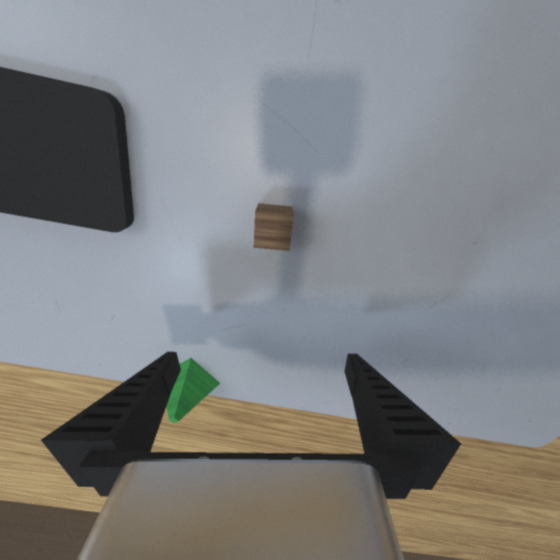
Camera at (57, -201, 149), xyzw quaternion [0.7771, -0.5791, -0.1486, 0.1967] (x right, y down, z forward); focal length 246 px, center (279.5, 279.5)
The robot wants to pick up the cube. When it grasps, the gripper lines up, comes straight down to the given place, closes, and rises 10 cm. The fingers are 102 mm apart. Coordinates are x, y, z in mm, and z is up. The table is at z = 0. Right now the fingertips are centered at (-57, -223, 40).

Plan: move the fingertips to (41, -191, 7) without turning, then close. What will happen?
The fingers miss it, and close on air.
